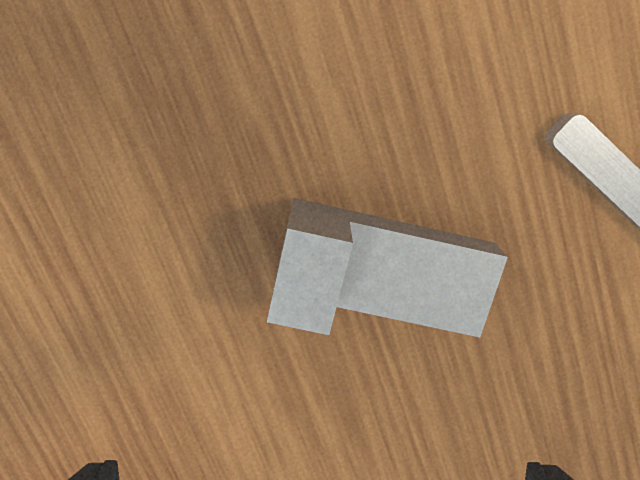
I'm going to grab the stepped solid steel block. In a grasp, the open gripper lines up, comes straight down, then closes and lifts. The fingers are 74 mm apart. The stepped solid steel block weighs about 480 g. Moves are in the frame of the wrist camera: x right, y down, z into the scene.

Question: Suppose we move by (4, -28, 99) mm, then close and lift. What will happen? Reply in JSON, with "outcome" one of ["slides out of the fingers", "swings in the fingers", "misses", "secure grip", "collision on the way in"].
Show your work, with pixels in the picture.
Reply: Open fingertips: (227, 285) and (439, 286)
Their height above the table: 26 mm
Way in: clear.
The fingers overlap it by 15 mm from their tips.
Width at the pads: 22 mm
Once gripped, the pads press on it about 10° from head-on.
Weight: about 480 g
Center of mass: (366, 268), 23 mm horizontally from the middle of where it's gripped
The pads can hold that.
Answer: {"outcome": "secure grip"}
